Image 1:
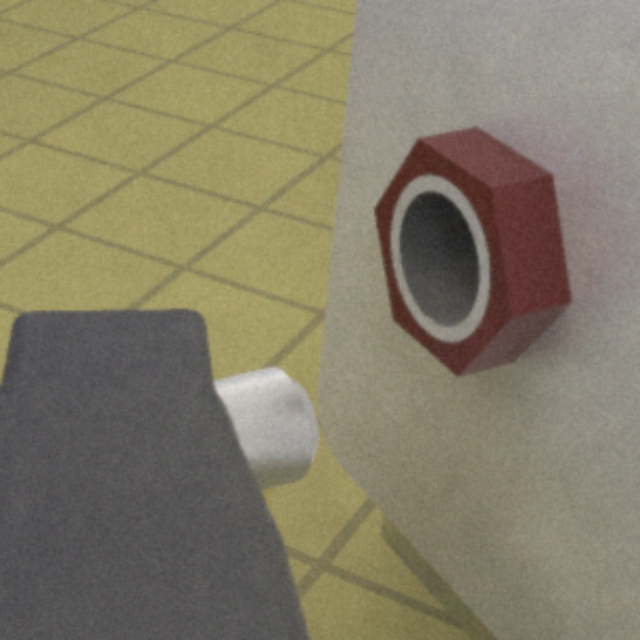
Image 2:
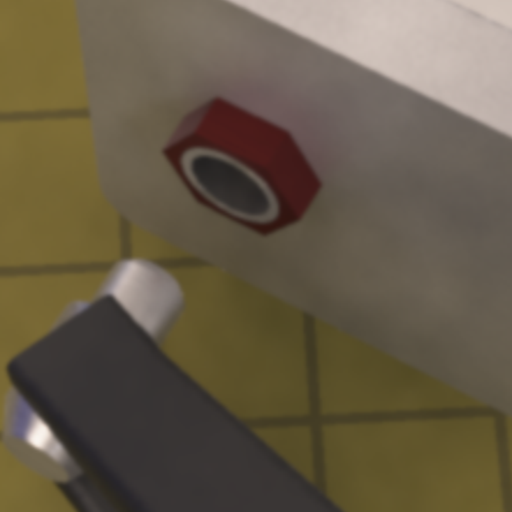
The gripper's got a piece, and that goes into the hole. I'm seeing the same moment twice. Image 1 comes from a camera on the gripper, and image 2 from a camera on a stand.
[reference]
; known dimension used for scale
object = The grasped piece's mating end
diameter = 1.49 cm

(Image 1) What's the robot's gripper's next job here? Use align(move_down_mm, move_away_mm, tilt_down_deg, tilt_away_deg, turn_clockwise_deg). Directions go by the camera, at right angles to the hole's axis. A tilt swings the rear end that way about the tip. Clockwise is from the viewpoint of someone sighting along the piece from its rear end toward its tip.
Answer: align(-14.5, -23.4, 1, 0, 0)
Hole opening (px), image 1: (438,259)
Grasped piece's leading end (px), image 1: (298,420)
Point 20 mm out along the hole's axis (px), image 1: (281,296)
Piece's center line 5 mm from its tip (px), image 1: (263,429)
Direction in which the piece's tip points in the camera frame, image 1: [0.91, -0.23, 0.33]
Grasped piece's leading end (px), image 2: (155,278)
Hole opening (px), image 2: (230,185)
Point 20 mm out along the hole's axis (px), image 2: (170,277)
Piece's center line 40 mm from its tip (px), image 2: (37,455)
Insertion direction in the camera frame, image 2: [0.50, -0.81, 0.30]
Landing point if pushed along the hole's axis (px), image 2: (185,233)
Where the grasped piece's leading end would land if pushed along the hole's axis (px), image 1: (367,401)
